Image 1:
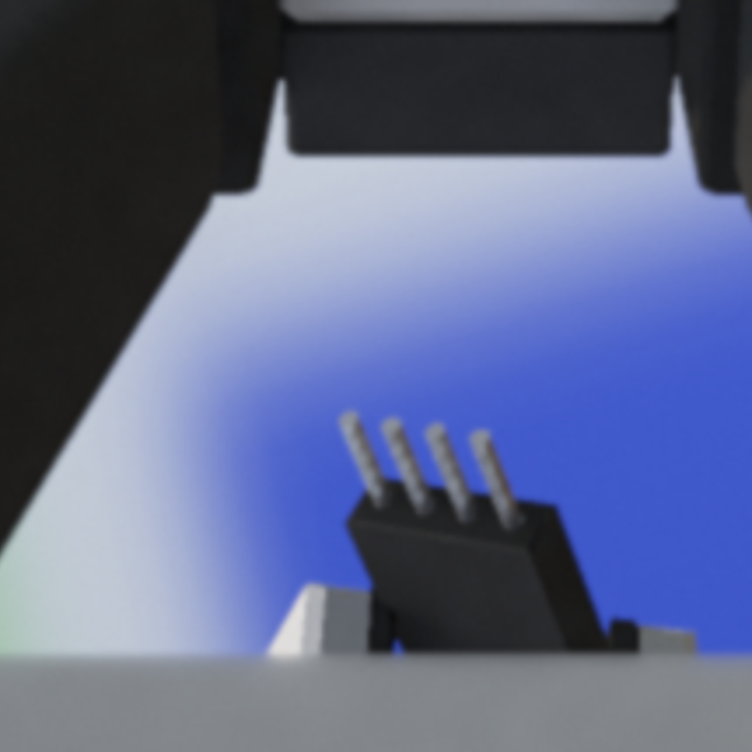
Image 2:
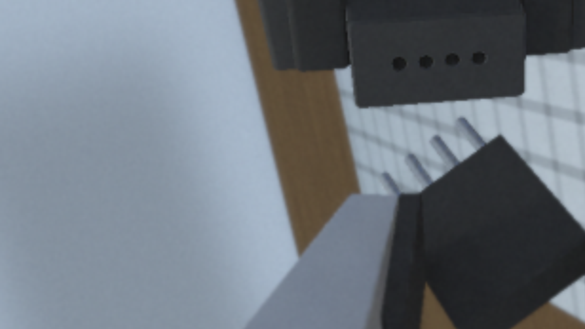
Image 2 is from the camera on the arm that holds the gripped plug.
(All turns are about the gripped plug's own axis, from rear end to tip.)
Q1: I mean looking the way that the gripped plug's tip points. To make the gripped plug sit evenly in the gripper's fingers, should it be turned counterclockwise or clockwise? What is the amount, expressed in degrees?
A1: clockwise, 26°
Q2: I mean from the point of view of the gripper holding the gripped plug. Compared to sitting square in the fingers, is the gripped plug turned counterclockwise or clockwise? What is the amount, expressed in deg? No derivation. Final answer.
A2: counterclockwise, 26°
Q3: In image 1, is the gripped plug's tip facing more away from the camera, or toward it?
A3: toward
